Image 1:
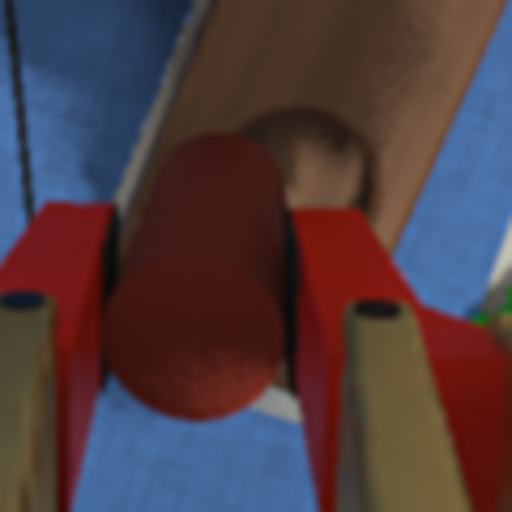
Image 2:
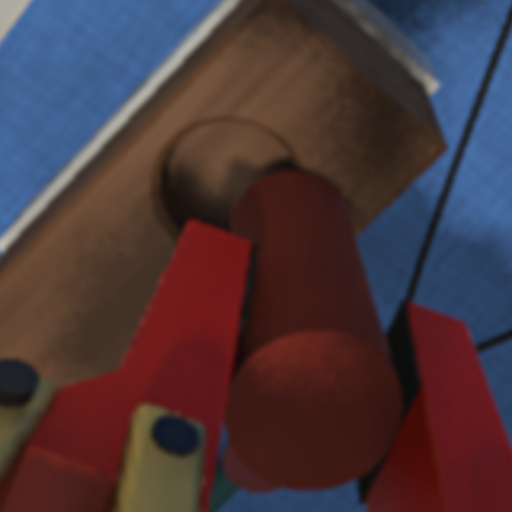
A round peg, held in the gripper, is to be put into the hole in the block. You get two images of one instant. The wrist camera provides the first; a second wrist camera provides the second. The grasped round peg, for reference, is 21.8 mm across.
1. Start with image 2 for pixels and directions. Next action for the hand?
Swing the round peg's tail end 4.8° left and 3.5° away from the camera, pivoting on its tip. Move the round peg 12 mm left and 3 mm toward the camera. Then slide it straight in.
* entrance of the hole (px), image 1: x=295, y=191
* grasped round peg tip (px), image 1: x=220, y=195
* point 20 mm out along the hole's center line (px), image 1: x=305, y=223
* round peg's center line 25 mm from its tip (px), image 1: x=209, y=250
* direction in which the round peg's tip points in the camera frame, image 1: [0.09, -0.24, 0.97]
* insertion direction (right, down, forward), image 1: [0.02, -0.16, 0.99]
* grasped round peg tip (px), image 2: x=290, y=227
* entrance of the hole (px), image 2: x=228, y=191
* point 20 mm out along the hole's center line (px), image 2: x=215, y=241
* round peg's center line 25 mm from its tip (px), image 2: x=298, y=294
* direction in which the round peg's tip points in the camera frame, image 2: [-0.09, -0.20, 0.98]
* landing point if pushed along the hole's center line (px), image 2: x=291, y=215
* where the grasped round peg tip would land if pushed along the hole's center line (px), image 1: x=219, y=188
